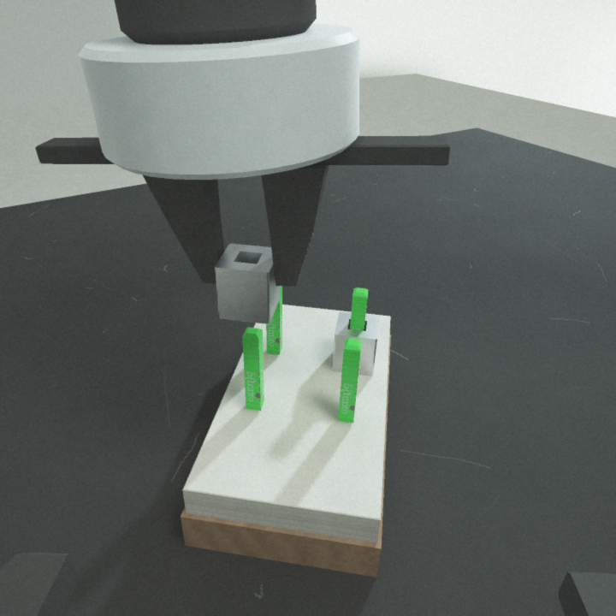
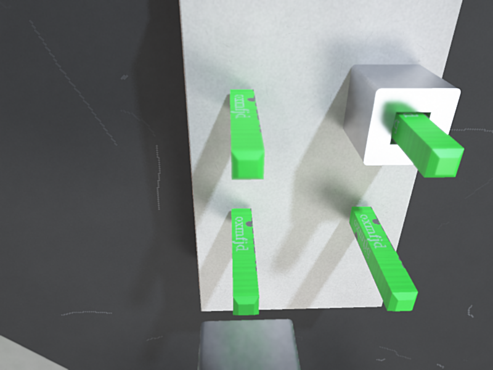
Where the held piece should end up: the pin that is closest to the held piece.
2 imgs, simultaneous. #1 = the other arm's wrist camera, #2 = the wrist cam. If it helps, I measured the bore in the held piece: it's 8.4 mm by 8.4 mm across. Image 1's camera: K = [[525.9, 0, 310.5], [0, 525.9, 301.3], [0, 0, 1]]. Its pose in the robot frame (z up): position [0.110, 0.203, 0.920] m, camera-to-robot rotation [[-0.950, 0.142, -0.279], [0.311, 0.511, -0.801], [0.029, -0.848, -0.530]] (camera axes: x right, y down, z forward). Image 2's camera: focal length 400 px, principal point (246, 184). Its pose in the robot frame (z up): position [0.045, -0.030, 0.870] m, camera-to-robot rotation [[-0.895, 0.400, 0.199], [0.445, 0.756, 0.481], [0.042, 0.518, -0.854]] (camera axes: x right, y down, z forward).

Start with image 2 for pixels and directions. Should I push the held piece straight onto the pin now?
Yes. It's lined up and straight, so guide it straight on.
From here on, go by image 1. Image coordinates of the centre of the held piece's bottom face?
(250, 308)
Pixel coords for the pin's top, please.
(252, 330)
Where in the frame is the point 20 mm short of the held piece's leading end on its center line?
(248, 260)
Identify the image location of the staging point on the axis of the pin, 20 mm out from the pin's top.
(250, 285)
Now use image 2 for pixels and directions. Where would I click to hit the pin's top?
(246, 309)
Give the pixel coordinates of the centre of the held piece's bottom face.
(246, 348)
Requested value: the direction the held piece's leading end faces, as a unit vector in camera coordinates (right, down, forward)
[-0.04, -0.52, 0.85]
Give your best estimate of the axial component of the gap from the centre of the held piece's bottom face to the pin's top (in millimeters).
10.6 mm
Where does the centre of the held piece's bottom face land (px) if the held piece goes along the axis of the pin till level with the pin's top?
(244, 311)
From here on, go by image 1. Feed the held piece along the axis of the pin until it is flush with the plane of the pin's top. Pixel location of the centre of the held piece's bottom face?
(251, 331)
